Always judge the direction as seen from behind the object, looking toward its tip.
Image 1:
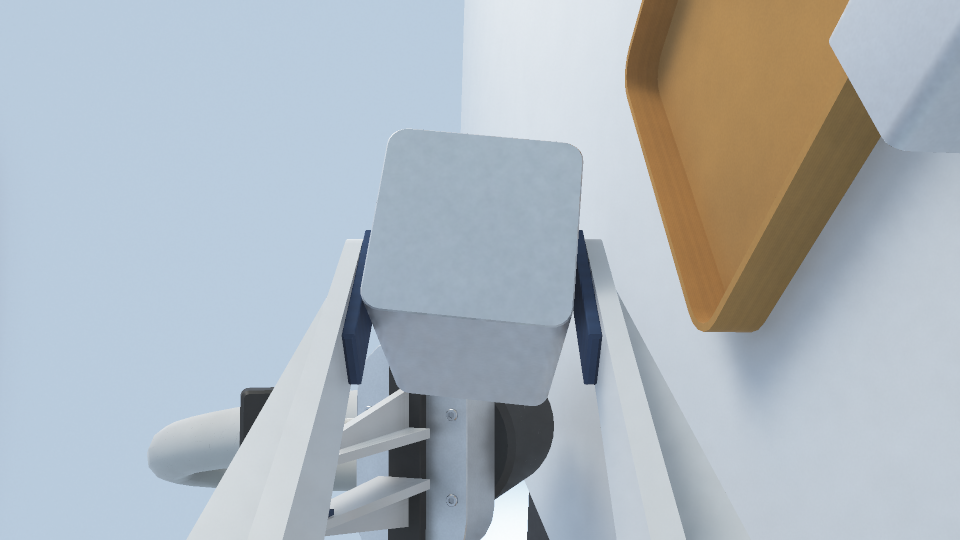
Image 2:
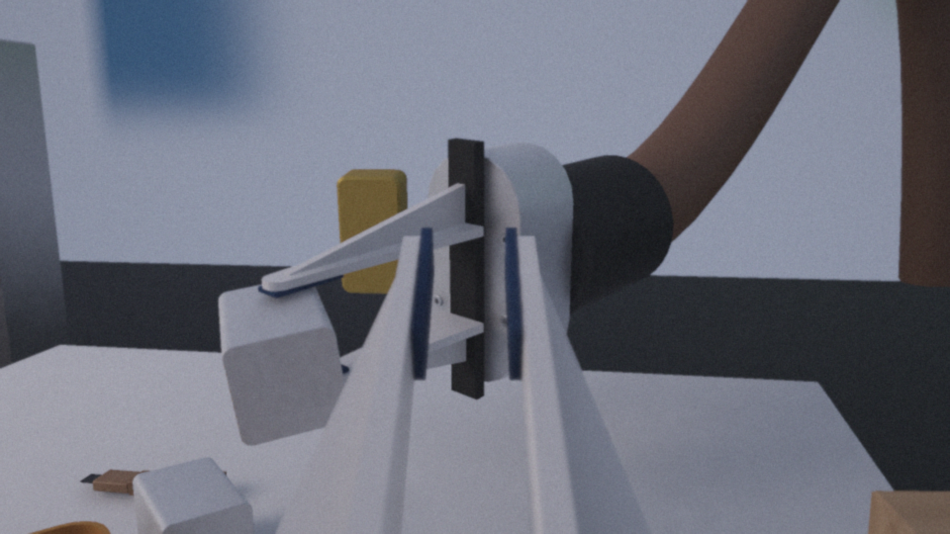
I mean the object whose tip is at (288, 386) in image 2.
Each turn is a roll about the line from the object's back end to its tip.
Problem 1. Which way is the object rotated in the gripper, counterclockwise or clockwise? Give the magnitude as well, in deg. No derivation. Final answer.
Clockwise, 6°

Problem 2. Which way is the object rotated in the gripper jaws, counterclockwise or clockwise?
Clockwise
